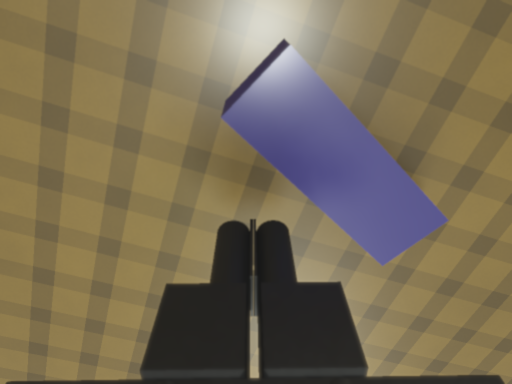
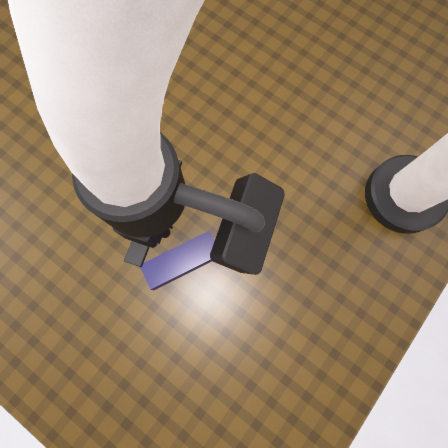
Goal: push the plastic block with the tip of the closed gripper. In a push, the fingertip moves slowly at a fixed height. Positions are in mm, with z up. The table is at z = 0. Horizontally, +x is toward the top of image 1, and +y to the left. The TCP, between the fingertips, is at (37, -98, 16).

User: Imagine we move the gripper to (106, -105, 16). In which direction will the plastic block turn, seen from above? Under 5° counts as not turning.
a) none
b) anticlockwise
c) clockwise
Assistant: c
